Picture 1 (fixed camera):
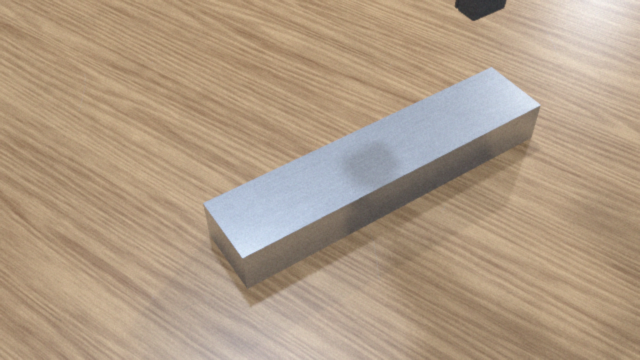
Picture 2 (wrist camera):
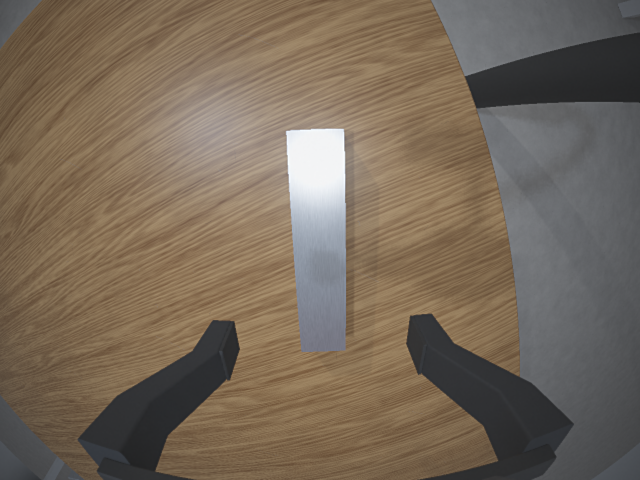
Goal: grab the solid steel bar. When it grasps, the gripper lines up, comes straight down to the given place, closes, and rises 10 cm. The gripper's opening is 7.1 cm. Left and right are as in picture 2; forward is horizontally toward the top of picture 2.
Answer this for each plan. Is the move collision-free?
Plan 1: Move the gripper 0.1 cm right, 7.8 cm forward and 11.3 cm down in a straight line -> Yes
